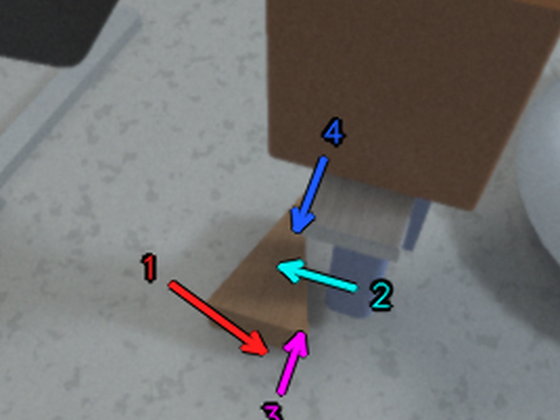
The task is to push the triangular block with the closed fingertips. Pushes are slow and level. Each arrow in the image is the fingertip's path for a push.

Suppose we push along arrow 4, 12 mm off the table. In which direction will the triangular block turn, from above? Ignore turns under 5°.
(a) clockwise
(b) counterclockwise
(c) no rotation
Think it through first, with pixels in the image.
The push goes from [323, 159] to [297, 228].
In the image, it goes mostly down.
The center of mass is at [273, 286].
The push's line passes through the center of mass.
Pushing down, through the center of mass, slides it with almost no turn.
Answer: c
